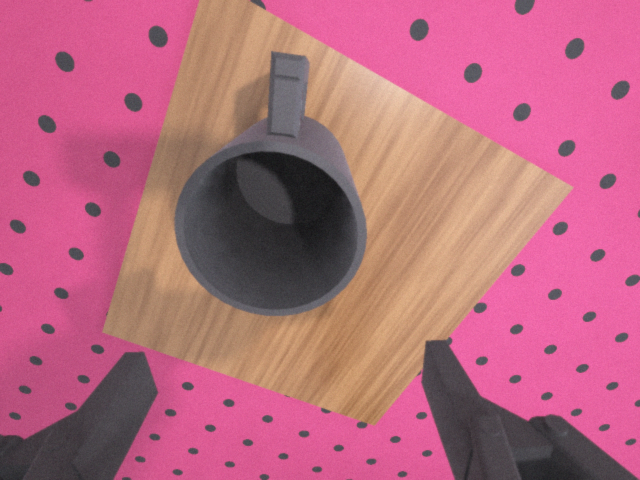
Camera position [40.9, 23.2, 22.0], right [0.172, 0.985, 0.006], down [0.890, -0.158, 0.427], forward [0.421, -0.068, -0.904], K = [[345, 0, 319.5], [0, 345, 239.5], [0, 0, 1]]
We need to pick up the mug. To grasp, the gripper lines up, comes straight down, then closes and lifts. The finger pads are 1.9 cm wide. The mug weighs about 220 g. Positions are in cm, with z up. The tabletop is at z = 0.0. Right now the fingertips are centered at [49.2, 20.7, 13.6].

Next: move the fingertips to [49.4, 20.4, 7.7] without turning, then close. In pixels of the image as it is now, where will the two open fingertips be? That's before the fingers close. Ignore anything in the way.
[199, 282] and [382, 275]

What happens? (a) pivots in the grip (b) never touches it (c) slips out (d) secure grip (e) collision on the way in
c

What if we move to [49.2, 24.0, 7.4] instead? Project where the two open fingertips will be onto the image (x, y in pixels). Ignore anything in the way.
[271, 264] and [456, 257]

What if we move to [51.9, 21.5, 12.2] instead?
[213, 392] and [438, 384]

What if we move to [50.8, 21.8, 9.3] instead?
[227, 323] and [422, 315]

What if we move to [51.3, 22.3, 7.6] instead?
[248, 307] and [423, 300]

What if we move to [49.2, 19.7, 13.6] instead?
[123, 377] and [392, 366]

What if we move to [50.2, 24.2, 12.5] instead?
[267, 355] and [514, 346]

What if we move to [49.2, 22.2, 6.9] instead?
[238, 265] and [416, 257]

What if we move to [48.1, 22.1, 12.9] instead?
[188, 327] and [459, 316]
